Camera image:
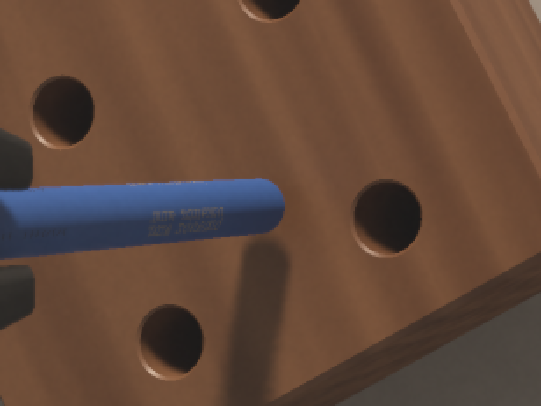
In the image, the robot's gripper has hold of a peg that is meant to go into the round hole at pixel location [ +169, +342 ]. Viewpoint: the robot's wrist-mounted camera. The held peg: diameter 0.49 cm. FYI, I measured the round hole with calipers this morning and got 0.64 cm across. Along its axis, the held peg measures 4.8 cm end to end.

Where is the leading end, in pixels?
(260, 206)
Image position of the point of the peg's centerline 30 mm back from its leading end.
(29, 222)
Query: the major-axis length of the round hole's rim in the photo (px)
71 px
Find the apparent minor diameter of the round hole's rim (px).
63 px
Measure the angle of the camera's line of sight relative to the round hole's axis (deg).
31.3°
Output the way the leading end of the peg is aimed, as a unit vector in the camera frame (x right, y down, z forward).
[0.28, -0.01, 0.96]
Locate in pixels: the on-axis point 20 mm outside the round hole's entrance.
(32, 364)
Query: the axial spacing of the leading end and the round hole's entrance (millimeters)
2.5 mm
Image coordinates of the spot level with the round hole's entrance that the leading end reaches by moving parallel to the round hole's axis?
(273, 206)
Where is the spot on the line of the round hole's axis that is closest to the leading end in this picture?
(154, 344)
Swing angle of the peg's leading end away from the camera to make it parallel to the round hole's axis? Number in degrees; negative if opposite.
3.6
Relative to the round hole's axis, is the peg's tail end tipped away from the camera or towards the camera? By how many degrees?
away, 3.6°
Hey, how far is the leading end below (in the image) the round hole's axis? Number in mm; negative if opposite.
-11.4
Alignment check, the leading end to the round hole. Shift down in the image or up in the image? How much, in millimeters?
down, 11.4 mm
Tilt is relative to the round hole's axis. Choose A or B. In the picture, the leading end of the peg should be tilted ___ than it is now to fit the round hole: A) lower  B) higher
A
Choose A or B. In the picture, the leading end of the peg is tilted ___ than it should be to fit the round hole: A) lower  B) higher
B
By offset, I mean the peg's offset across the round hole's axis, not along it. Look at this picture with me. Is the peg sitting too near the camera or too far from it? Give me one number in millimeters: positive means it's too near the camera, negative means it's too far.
+11.3 mm
